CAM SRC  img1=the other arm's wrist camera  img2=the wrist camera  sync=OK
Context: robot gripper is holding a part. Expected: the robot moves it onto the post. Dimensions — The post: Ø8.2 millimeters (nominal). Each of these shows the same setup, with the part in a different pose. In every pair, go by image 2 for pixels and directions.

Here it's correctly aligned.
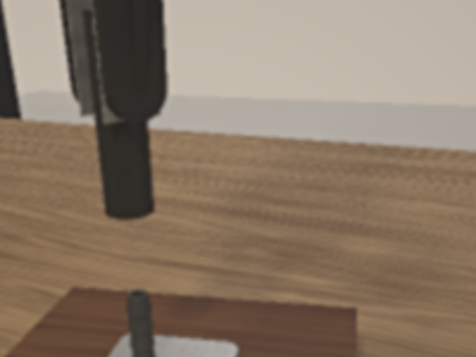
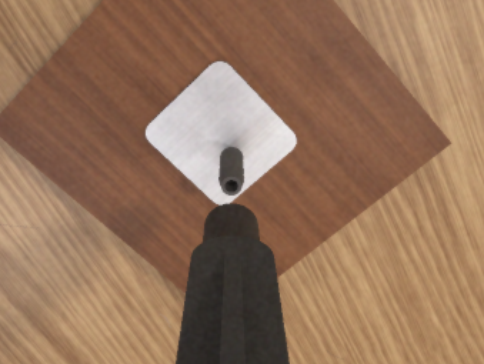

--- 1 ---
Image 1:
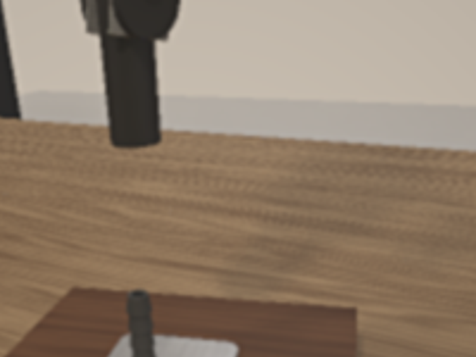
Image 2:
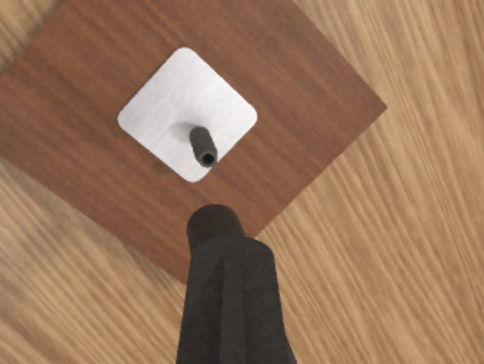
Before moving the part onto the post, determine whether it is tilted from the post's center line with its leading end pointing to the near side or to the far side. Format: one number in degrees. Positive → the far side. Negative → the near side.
0
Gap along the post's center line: 44 mm

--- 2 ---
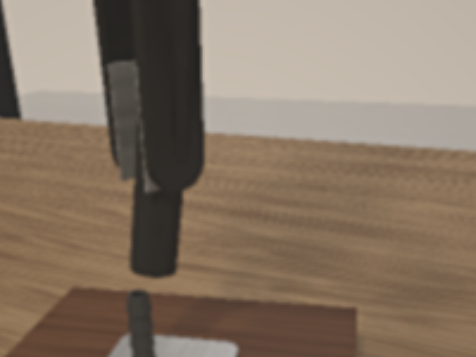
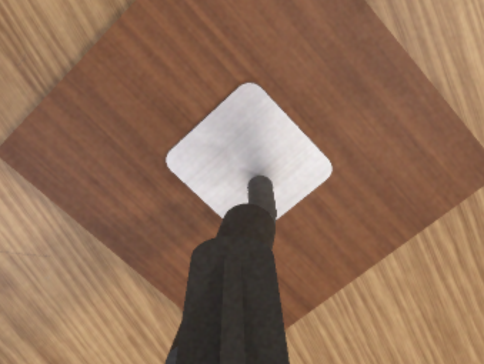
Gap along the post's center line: 8 mm
